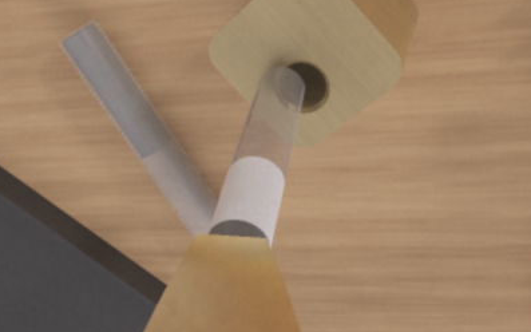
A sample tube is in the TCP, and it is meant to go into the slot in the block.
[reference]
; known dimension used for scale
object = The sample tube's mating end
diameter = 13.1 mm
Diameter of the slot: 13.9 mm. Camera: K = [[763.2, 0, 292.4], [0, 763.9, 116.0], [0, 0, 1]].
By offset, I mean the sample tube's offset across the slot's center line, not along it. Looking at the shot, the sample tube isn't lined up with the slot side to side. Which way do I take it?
Right
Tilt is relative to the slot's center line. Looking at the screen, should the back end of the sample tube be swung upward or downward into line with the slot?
upward
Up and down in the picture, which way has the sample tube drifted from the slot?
Up
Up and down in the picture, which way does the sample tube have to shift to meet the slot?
Down
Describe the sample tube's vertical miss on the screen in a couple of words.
Too far up
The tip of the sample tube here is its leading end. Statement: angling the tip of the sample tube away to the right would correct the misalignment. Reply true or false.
true
